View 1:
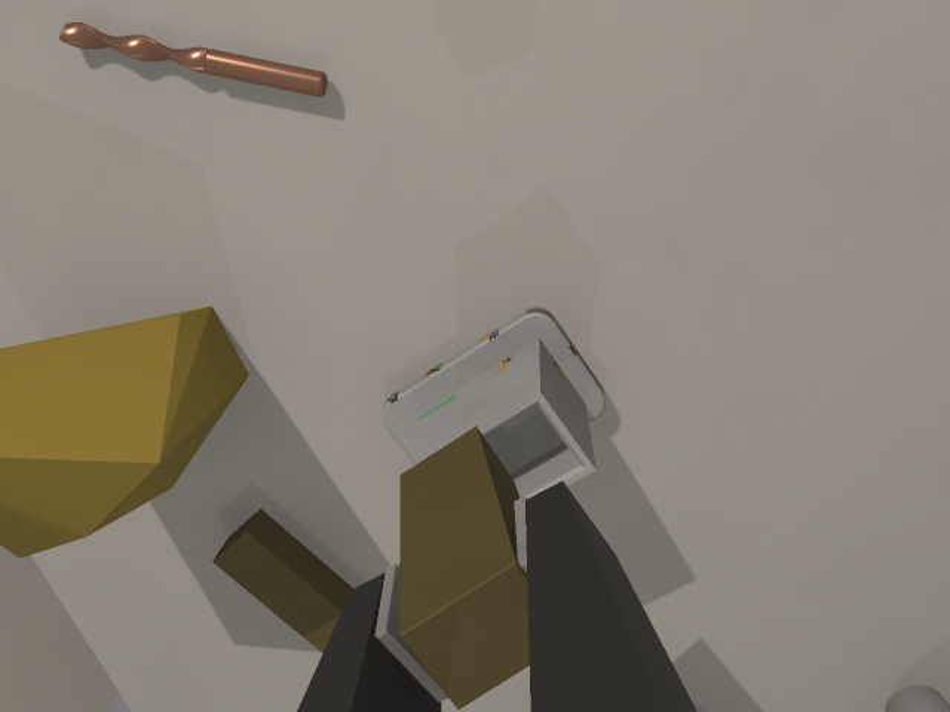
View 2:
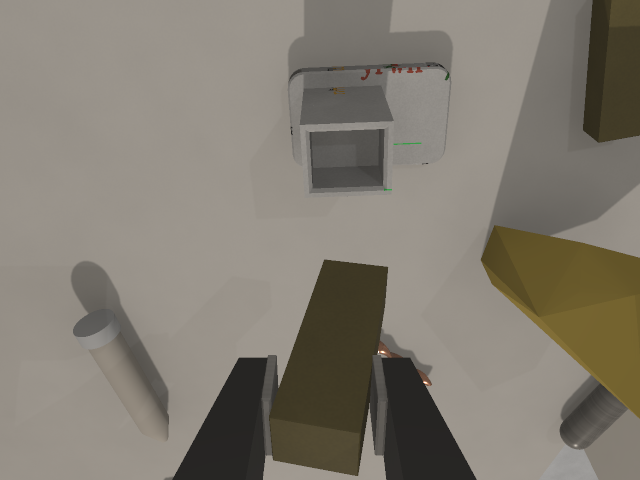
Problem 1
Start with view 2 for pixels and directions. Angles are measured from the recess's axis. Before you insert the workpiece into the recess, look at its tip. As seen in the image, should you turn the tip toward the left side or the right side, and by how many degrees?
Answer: The left side, 12 degrees

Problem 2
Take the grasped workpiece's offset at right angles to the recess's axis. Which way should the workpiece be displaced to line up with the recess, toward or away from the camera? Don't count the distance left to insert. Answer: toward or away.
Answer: toward

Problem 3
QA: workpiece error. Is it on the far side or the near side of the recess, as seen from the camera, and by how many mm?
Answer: Far side, 22.8 mm

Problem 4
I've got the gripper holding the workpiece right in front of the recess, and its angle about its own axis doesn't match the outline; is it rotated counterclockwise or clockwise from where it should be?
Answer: It's rotated 2° clockwise from where it should be.

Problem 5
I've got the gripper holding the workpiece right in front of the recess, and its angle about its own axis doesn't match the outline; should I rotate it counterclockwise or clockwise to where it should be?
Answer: Rotate it 2° counterclockwise.

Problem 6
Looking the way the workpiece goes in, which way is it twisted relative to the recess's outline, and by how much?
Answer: Clockwise, 2°
